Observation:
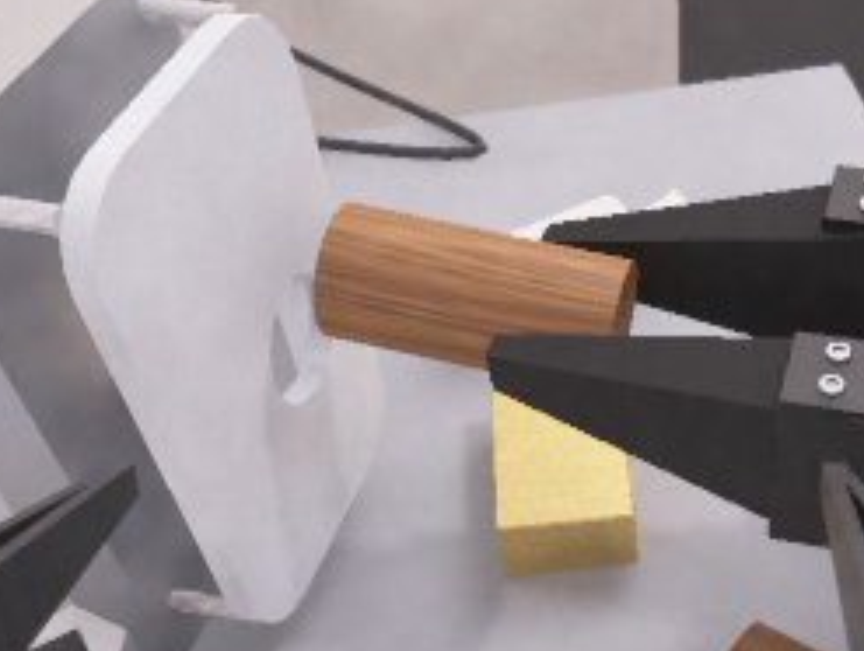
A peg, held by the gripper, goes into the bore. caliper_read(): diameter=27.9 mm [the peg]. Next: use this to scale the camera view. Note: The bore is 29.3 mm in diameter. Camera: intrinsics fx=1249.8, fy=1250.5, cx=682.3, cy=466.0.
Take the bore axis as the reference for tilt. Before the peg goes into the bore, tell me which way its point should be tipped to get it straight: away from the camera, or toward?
Away
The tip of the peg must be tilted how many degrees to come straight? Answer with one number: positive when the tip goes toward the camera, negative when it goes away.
-5°
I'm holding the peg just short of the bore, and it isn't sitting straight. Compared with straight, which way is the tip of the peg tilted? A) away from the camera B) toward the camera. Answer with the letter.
B
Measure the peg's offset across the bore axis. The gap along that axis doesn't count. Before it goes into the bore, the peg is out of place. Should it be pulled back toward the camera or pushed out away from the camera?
Pushed out
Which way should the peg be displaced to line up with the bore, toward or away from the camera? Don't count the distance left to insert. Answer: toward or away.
away
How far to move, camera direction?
15.9 mm away from the camera.
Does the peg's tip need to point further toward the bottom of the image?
Yes
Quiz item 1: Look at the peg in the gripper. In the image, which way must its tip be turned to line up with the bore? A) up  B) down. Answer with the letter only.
B
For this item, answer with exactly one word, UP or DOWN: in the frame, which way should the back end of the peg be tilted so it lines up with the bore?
UP
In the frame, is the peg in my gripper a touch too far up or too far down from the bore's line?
up
